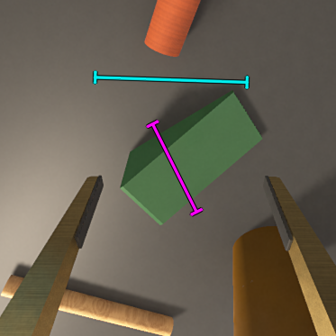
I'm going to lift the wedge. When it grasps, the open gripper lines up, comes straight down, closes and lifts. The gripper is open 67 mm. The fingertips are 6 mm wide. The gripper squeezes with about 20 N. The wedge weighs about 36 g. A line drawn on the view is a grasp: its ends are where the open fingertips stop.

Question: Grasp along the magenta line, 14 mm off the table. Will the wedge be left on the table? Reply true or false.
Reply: false
